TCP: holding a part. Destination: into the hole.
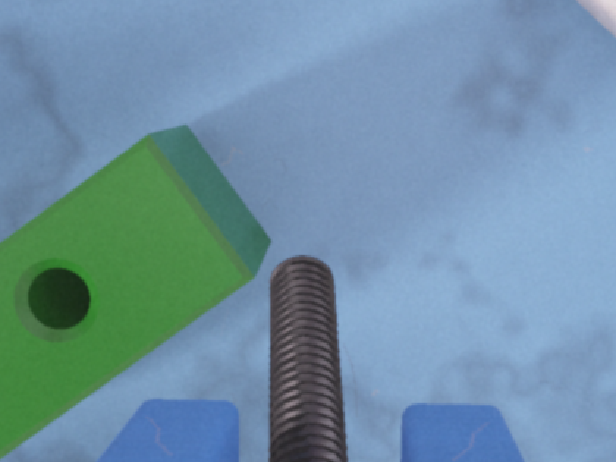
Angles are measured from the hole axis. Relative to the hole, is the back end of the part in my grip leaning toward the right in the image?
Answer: Yes
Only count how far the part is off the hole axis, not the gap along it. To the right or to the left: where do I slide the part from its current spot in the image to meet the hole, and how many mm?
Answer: To the left, 34.7 mm
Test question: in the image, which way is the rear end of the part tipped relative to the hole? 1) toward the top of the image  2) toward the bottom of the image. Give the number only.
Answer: 2
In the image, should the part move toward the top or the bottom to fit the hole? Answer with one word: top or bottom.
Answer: bottom
